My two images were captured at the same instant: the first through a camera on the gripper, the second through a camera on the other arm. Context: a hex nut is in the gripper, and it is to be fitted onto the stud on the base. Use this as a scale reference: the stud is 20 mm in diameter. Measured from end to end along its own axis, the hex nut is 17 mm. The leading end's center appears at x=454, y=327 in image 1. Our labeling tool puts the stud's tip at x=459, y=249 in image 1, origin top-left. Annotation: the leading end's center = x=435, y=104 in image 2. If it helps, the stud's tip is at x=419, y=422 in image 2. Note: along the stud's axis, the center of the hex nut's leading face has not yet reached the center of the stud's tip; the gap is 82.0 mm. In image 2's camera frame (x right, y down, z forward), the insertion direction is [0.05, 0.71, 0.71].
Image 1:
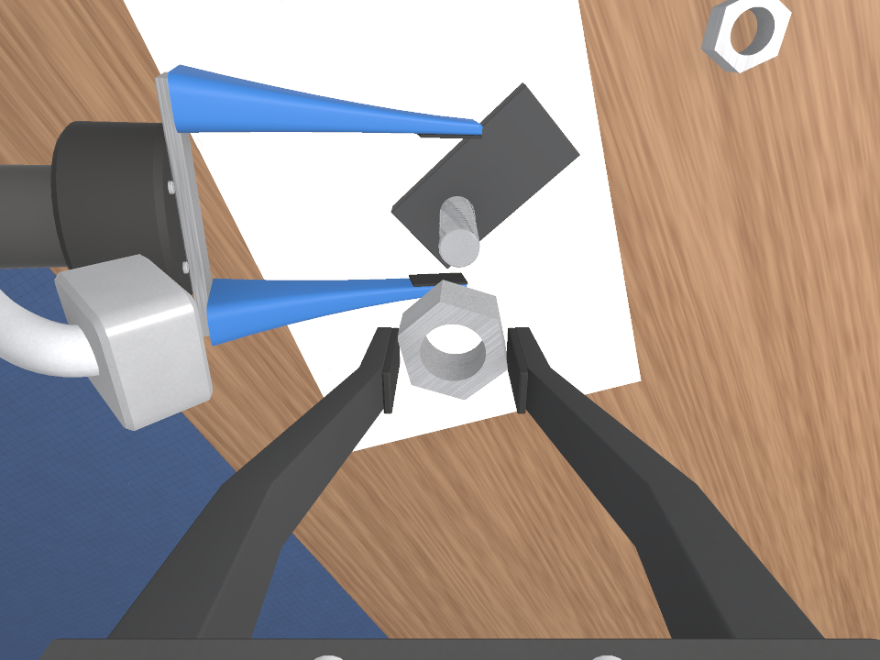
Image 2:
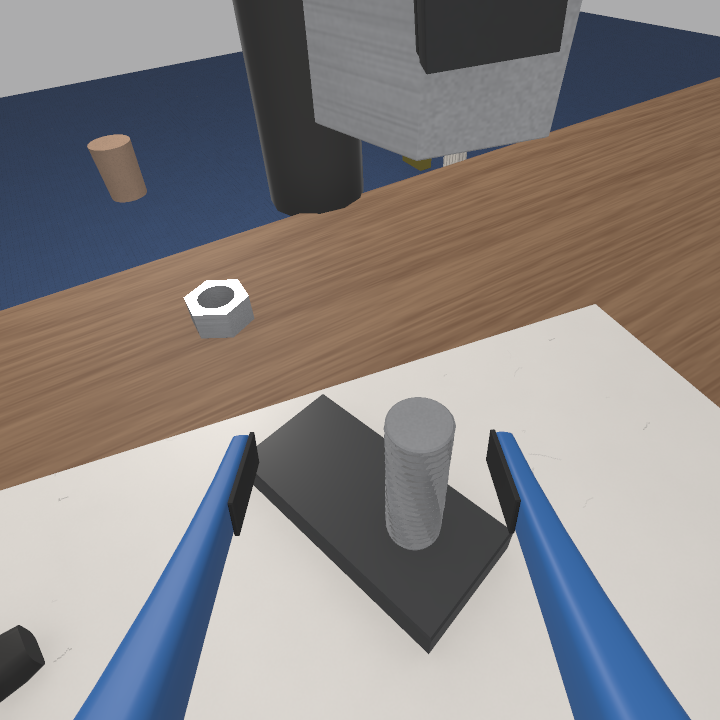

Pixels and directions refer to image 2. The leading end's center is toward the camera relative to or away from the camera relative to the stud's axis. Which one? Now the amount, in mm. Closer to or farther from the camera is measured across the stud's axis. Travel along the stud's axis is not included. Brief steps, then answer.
Image 2: leading end at x=435, y=104, stud at x=419, y=422
Image 1: leading end at x=454, y=327, stud at x=459, y=249
Let g be the gap along the axis, d the offset away from image 2's camera, and s the offset to the right in image 2
s ≈ -0.7 mm
In image 2 it looks 47.3 mm out along the axis: 0.61 g + 0.79 d = 47.3
In image 1 it looks -3.5 mm across the axis (right is positive): 0.96 d - 0.27 s = -3.5
Solving: g = 82.5 mm, d = -3.8 mm
So: toward, 3.8 mm

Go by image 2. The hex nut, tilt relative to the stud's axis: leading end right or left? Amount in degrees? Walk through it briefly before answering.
Leading end at x=435, y=104
10 mm back along its center line: x=441, y=25
If it were straight, that would be at x=440, y=24
The difference has a component of 1.2 px right
At about 7.5 px/mm, that's 1.2 / 7.5 = 0.2 mm
Its rear end leans asin(0.2 / 10) = 1° that way, so its leading end points left
So: left, 1°

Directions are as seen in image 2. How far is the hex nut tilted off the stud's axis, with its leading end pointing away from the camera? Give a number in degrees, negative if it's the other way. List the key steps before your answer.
If it were straight, the hex nut would be seen about 72° from end-on
It's seen about 70° from end-on
Its rear end leans 72 - 70 = 2° toward the camera, so its leading end points away from the camera
So: 2

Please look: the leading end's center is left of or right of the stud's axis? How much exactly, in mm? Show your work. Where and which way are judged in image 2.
Leading end at x=435, y=104, stud at x=419, y=422
Gap along the axis ≈ 82.0 mm
Pushed straight on, it lands at x=416, y=433
Its miss has a component of 2.6 px left
Scale that way ≈ 3.72 px/mm
Offset = 2.6 / 3.72 = 0.7 mm
So: left, 0.7 mm
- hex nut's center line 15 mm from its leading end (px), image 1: x=453, y=350
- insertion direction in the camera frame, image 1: [0.00, -0.48, 0.88]
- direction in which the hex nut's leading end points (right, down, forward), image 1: [0.05, -0.48, 0.87]
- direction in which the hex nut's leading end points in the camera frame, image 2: [0.04, 0.67, 0.74]
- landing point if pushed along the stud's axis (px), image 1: x=451, y=246
